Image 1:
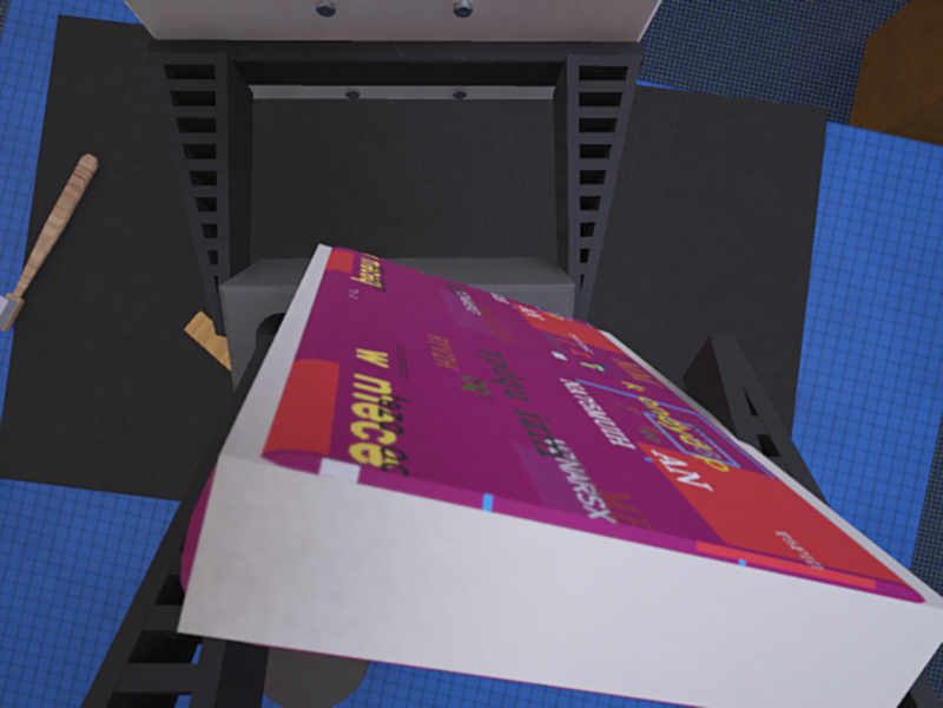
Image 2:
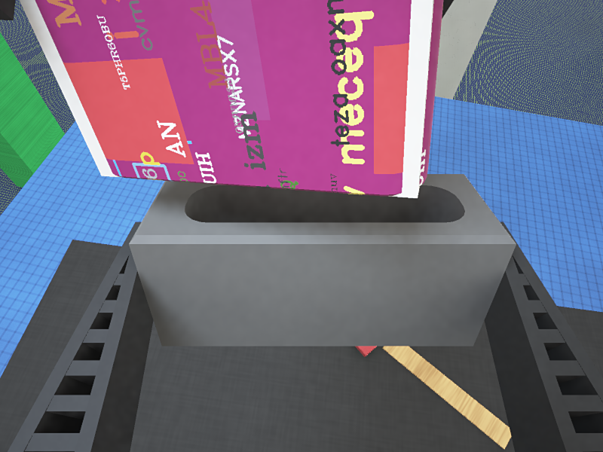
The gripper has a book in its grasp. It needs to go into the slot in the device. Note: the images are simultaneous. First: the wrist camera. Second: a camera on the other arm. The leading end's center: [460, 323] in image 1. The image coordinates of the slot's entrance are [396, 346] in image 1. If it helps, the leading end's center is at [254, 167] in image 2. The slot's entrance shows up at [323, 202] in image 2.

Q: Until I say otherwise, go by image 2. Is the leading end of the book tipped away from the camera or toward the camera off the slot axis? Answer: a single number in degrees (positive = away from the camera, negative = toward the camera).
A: 0
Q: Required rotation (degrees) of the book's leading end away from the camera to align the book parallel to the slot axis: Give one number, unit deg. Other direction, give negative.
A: 0
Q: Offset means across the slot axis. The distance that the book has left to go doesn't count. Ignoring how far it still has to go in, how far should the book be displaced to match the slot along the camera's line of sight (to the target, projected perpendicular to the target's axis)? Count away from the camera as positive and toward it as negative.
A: +11 mm
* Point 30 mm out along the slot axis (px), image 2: [329, 84]
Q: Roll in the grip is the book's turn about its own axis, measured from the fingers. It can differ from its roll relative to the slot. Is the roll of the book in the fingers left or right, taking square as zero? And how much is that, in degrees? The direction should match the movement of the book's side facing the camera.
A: Left, 19°
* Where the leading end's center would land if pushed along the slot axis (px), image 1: [458, 305]
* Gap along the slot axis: 16 mm
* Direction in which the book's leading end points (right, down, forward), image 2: [0.12, 0.80, 0.59]
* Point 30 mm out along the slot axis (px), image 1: [385, 391]
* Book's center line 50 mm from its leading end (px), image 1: [505, 413]
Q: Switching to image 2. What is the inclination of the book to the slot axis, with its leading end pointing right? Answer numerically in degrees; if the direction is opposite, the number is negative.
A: 7
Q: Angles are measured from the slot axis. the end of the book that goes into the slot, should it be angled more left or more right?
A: left
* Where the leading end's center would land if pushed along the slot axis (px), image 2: [258, 226]
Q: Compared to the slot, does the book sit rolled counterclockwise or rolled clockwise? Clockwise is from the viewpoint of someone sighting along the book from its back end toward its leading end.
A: Clockwise
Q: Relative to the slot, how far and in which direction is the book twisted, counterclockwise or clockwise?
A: It's twisted 19° clockwise.
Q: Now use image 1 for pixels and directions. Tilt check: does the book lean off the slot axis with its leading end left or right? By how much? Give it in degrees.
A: Left, 7°
